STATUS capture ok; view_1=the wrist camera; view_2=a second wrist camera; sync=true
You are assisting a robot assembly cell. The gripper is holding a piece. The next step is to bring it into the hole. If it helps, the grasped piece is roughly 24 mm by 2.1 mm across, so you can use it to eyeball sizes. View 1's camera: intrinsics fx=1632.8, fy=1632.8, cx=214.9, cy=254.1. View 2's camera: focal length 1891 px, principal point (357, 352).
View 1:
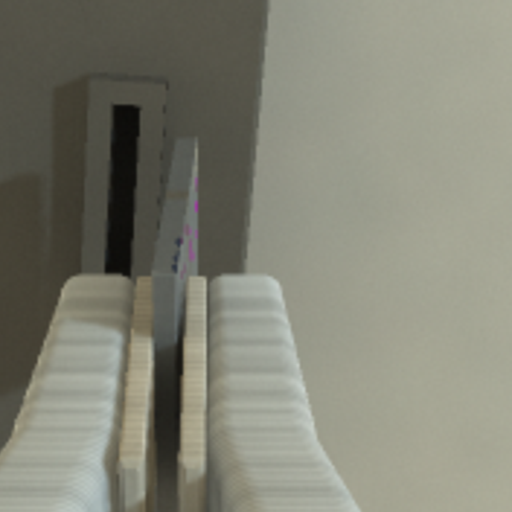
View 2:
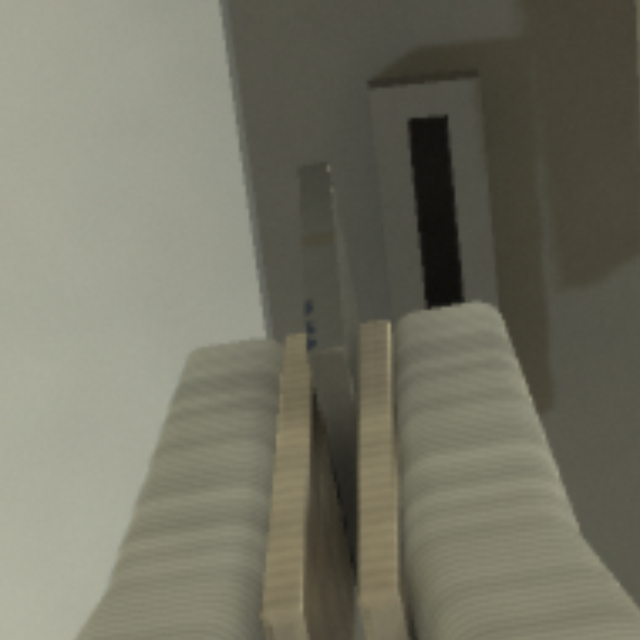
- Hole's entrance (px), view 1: (120, 214)
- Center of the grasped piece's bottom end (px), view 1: (187, 246)
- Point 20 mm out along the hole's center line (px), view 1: (109, 296)
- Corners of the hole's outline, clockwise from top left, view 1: (112, 103), (140, 105), (128, 318), (102, 316)
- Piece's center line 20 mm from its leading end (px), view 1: (174, 335)
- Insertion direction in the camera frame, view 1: [0.00, -0.42, 0.91]
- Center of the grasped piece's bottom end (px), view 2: (344, 319)
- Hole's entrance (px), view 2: (442, 275)
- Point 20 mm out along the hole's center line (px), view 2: (455, 391)
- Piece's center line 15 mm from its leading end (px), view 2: (353, 410)
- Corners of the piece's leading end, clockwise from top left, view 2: (298, 165), (328, 160), (387, 462), (360, 467)
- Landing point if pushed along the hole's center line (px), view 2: (345, 283)
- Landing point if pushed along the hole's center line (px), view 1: (188, 219)
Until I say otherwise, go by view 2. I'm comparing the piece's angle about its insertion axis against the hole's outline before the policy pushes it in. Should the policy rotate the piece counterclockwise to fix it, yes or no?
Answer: No.
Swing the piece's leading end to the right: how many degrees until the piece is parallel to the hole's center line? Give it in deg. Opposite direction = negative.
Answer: 2
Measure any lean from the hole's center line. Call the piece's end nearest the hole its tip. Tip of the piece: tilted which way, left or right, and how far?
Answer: 2° to the left
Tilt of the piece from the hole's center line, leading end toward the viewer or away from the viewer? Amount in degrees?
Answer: 0°
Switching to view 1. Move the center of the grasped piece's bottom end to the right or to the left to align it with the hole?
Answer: Left
